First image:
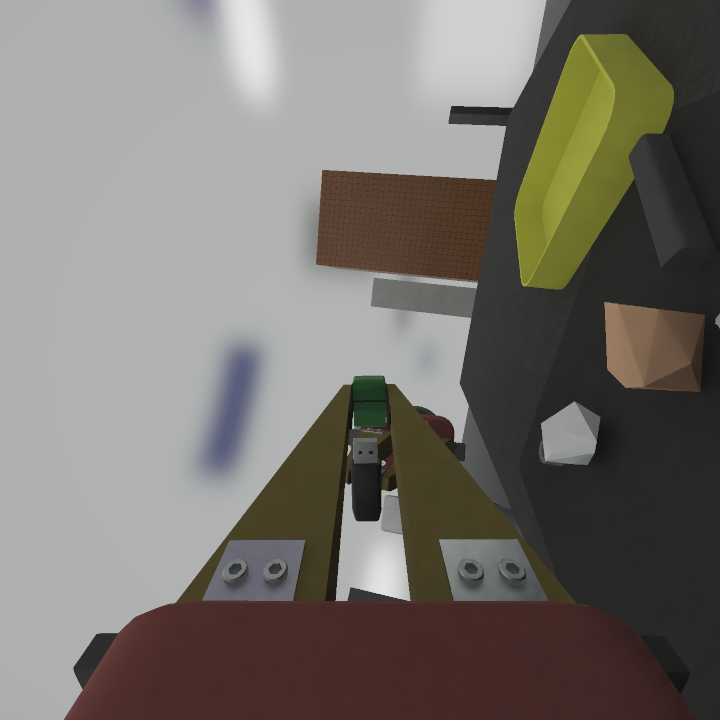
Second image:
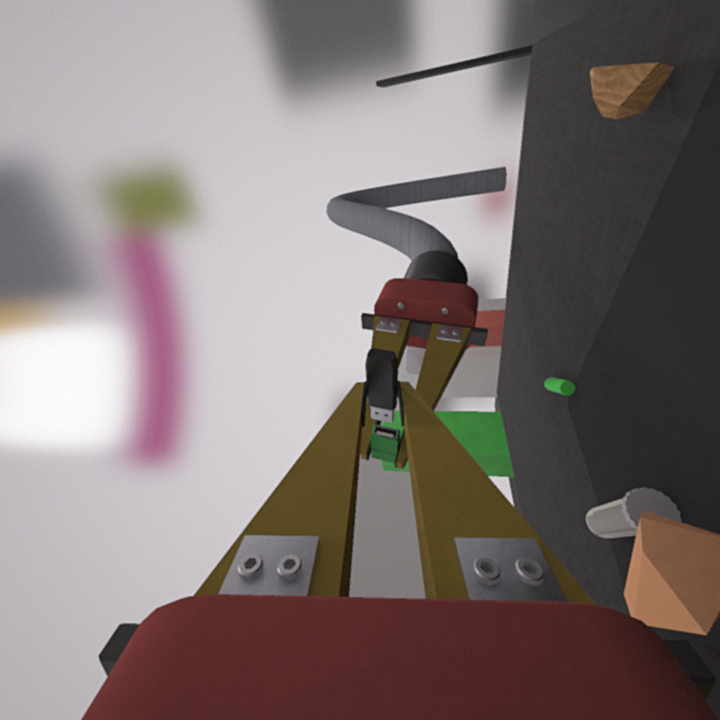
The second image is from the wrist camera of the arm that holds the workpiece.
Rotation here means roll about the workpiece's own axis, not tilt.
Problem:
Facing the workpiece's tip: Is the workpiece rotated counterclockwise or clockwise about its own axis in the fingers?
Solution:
Counterclockwise
